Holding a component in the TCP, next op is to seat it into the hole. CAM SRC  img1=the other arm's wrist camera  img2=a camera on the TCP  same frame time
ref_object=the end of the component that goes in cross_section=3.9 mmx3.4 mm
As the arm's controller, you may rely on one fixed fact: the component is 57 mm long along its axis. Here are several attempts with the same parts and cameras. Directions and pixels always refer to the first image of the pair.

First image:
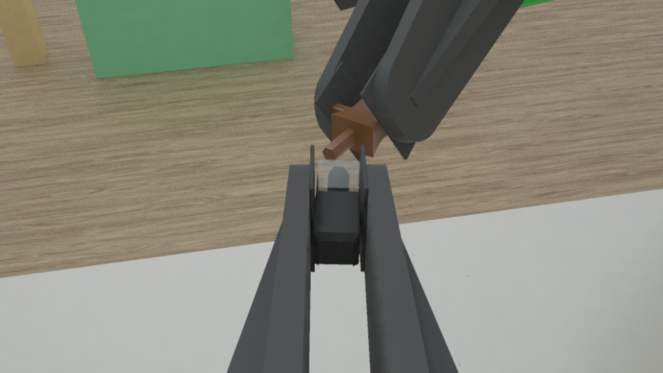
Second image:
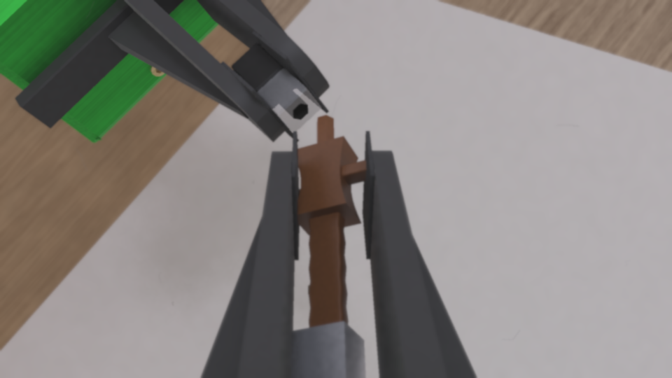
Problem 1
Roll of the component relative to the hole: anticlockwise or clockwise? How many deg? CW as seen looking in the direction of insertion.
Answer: Clockwise, 2.8 degrees
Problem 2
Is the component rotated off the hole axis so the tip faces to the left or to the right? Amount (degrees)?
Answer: Left, 33.7 degrees
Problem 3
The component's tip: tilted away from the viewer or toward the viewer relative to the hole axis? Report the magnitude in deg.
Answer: Away, 3.5 degrees

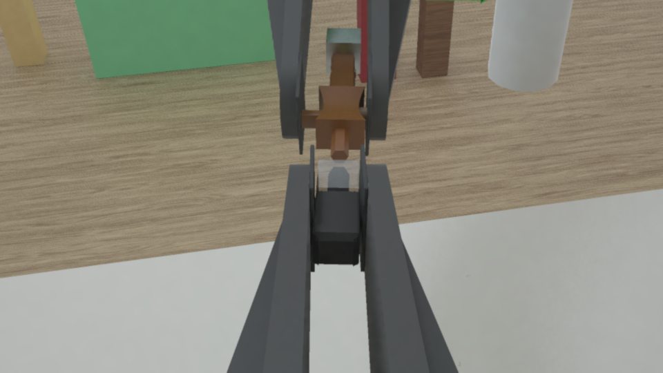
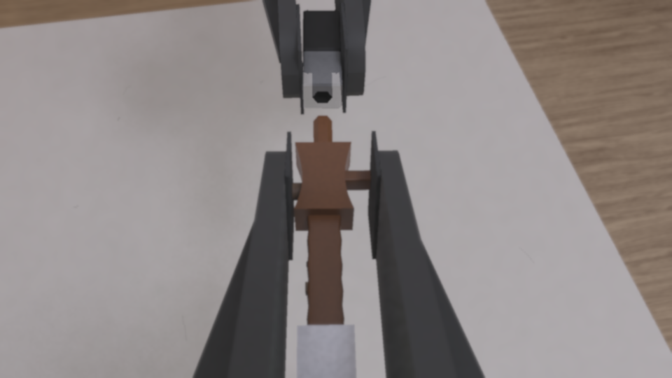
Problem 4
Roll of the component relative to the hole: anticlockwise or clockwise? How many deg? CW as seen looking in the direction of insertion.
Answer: 0.0 degrees
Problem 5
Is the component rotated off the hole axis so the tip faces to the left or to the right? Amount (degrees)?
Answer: 0.0 degrees
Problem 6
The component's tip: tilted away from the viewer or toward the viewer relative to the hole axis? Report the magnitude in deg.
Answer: 0.0 degrees
